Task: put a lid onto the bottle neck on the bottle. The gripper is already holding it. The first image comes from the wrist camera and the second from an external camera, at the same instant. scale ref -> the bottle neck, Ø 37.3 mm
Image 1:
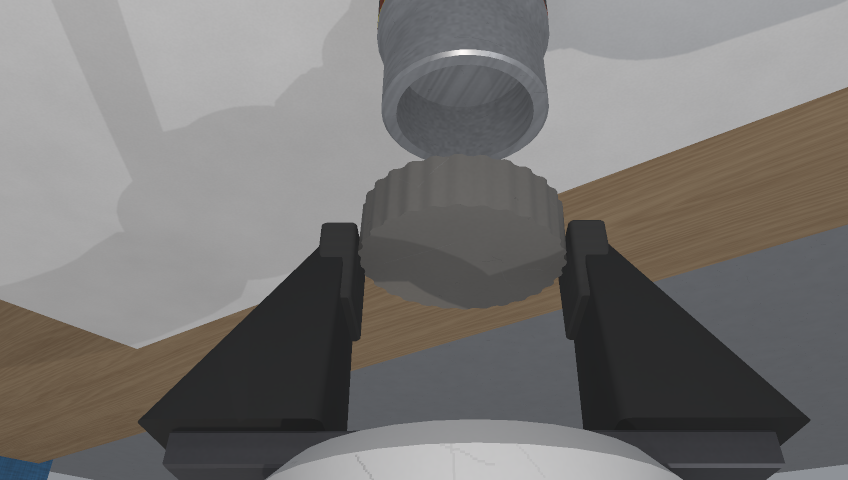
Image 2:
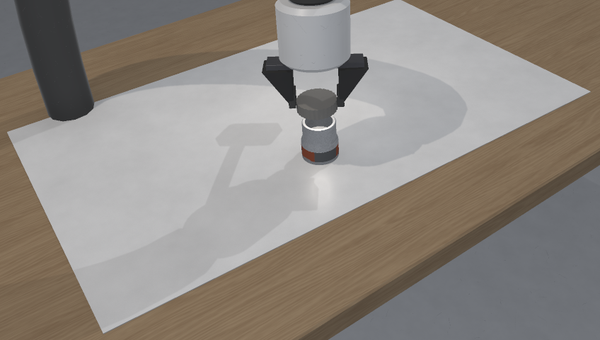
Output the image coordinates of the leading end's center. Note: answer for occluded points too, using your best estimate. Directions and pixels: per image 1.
[462, 217]

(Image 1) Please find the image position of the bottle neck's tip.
[464, 116]

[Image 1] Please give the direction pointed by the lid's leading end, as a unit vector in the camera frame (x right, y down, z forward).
[0.04, -0.85, 0.53]

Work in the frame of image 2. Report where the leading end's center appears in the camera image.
[317, 108]

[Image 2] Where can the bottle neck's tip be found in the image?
[318, 121]

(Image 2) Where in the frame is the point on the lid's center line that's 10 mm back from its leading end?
[316, 100]

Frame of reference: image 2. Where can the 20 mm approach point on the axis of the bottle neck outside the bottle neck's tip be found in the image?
[318, 105]

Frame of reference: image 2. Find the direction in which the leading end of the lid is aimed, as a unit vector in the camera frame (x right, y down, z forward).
[0.08, 0.78, 0.62]

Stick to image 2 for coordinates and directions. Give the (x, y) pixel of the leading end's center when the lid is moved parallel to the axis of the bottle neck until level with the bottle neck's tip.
[318, 125]

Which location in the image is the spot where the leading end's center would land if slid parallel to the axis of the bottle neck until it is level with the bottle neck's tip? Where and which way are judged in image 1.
[460, 140]

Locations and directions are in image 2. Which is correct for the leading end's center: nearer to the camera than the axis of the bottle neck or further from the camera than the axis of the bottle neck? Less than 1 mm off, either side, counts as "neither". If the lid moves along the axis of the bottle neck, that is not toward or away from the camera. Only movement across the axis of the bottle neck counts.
Nearer

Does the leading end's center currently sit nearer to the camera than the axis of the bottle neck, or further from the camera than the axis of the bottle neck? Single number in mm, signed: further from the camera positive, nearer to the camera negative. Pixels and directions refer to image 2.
-8.3

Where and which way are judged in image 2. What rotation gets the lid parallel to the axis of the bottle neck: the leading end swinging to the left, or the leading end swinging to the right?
Left
